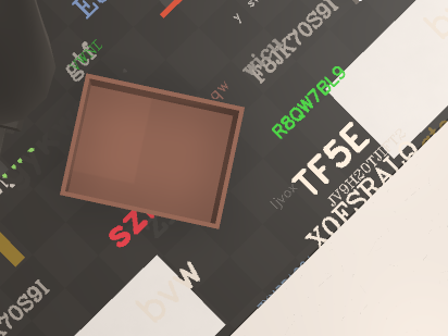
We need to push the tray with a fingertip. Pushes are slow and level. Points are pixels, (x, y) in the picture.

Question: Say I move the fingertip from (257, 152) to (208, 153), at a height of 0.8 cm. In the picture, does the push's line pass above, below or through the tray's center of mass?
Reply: Through it

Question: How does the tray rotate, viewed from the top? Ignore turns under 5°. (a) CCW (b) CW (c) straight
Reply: c
